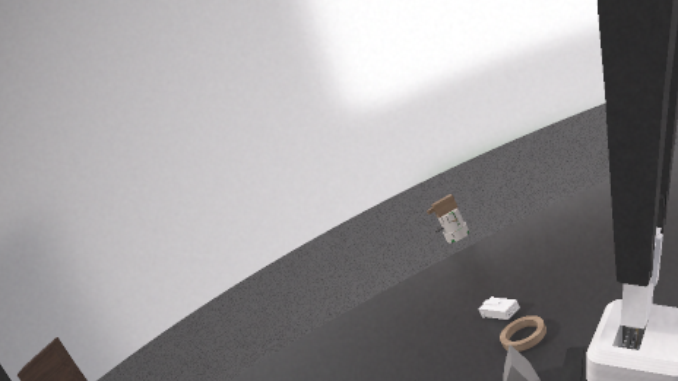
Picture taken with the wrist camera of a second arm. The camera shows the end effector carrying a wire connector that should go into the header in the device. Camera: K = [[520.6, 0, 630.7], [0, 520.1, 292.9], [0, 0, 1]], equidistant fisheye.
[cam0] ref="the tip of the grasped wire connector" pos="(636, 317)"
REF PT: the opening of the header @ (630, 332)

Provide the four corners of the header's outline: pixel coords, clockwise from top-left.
(623, 315), (648, 319), (639, 350), (612, 346)
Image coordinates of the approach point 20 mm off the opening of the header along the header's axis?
(634, 268)
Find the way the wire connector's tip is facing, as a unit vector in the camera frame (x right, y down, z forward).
[-0.08, 0.91, 0.40]
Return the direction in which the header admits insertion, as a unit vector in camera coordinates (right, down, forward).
[-0.04, 0.83, 0.55]
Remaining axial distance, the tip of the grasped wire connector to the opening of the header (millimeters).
1.3 mm
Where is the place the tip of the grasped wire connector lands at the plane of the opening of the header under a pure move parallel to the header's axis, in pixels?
(636, 321)
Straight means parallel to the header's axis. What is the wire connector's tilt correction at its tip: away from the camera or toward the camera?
The tip needs 10.2° away from the camera.
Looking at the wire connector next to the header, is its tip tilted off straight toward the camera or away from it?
Its tip is tilted off toward the camera.
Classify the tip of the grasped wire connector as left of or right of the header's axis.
Right
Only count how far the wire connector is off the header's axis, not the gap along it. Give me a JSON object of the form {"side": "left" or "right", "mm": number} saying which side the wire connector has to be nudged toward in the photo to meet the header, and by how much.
{"side": "left", "mm": 1.2}
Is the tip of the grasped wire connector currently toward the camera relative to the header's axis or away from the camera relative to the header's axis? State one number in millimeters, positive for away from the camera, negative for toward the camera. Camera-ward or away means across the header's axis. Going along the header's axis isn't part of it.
5.2
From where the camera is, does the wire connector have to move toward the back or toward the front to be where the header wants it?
front
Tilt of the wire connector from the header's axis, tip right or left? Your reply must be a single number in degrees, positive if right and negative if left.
-1.8
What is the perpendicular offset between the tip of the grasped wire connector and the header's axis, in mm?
5.3
